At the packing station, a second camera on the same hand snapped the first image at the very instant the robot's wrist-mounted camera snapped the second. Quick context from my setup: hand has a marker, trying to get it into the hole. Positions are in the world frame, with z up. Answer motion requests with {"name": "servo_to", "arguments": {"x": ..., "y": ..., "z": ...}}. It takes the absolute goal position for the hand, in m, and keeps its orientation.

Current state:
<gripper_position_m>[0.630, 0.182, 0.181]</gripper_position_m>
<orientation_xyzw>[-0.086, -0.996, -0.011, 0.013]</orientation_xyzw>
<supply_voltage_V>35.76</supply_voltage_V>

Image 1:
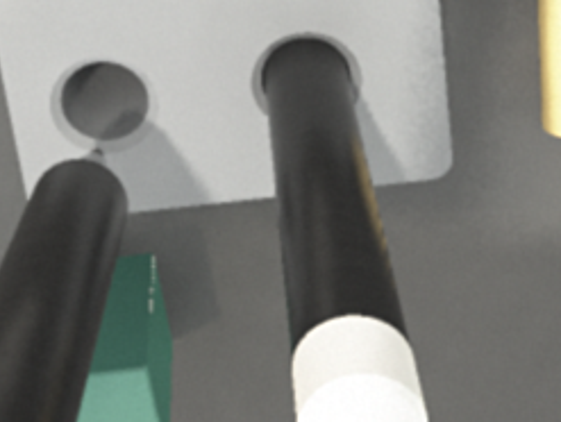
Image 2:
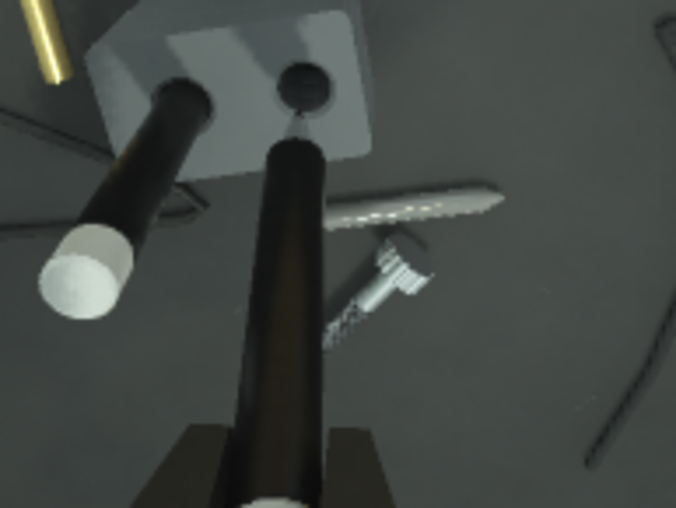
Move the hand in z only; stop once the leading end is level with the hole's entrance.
{"name": "servo_to", "arguments": {"x": 0.630, "y": 0.182, "z": 0.164}}
